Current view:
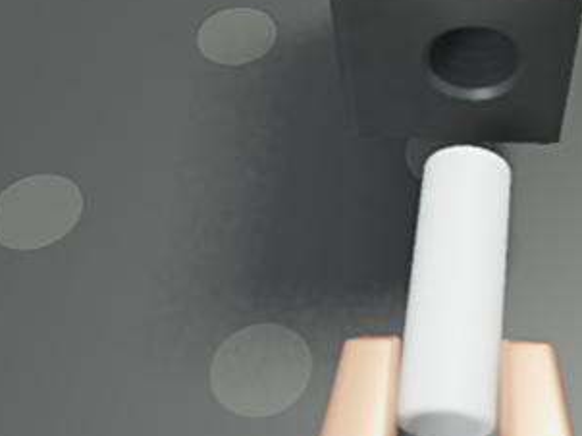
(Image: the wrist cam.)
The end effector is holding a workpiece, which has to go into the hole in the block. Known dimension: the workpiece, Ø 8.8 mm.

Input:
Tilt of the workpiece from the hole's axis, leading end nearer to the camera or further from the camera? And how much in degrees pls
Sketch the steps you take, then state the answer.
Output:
If it were straight, the workpiece would be seen about 54° from end-on
It's seen about 55° from end-on
Its back end leans 55 - 54 = 1° further from the camera, so its leading end points nearer to the camera
Answer: 1° nearer
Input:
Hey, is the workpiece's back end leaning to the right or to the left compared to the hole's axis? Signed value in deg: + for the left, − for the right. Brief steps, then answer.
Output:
Leading end at [467, 173]
20 mm back along its center line: [451, 352]
If it were straight, that would be at [460, 351]
The difference has a component of 9.3 px to the left
At about 10.99 px/mm, that's 9.3 / 10.99 = 0.8 mm
Its back end leans asin(0.8 / 20) = 2° that way, so its leading end points to the right
Answer: 2
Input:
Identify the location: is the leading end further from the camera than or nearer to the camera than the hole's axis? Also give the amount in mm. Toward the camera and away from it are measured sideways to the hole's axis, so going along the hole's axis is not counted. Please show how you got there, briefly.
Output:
Leading end at [467, 173], hole at [473, 64]
Gap along the axis ≈ 11.3 mm
Pushed straight in, it lands at [470, 90]
Its miss has a component of 26.1 px further from the camera
Scale that way ≈ 6.31 px/mm
Offset = 26.1 / 6.31 = 4.1 mm
Answer: 4.1 mm further
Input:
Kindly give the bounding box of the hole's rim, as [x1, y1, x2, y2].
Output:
[427, 31, 518, 94]
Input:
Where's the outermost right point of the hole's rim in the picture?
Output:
[518, 65]
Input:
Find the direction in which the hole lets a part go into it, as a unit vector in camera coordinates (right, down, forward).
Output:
[0.04, -0.83, 0.55]
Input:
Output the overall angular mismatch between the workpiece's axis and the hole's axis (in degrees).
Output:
3
